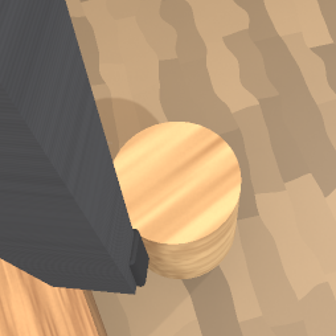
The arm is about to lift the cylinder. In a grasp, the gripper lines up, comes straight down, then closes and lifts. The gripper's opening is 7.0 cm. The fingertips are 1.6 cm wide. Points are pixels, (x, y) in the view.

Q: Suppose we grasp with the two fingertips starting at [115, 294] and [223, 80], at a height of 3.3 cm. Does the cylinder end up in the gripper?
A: Yes
